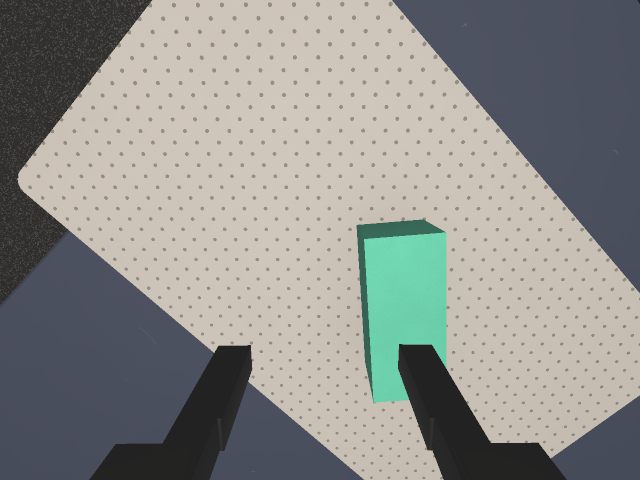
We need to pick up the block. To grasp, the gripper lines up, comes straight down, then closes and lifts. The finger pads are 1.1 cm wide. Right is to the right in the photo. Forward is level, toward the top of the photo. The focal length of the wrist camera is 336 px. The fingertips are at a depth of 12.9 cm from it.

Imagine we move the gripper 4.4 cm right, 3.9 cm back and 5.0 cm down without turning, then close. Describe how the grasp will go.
It's held firmly, and lifts cleanly.
